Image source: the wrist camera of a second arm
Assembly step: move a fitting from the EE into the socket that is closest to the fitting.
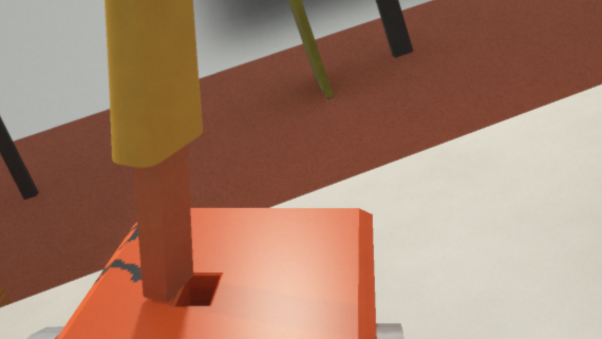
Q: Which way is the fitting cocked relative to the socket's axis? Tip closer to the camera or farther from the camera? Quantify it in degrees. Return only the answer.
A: 3° farther
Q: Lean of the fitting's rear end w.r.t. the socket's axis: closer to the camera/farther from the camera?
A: Closer
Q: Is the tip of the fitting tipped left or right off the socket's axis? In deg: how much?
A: 1° left
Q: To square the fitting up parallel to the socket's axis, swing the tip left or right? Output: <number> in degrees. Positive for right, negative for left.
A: 1
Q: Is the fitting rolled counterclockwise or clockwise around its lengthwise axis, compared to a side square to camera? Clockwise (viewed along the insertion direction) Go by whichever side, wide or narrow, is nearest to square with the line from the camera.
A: Clockwise
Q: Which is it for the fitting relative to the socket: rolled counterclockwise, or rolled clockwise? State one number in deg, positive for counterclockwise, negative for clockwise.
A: -17
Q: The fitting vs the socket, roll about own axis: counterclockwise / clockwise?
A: Clockwise
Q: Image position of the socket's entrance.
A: (198, 288)
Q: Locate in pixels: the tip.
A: (169, 286)
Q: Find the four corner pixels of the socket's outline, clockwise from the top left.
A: (188, 273), (220, 273), (209, 304), (174, 305)
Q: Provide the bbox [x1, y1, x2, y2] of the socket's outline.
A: [174, 273, 220, 305]
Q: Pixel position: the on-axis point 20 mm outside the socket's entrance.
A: (182, 75)
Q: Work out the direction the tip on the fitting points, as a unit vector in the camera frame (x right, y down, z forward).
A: [-0.06, 0.94, 0.34]
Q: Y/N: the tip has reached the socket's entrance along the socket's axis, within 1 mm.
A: Yes
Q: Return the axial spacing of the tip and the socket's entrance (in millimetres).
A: 0.3
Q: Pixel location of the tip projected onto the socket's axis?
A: (198, 286)
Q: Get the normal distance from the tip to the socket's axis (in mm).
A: 2.6
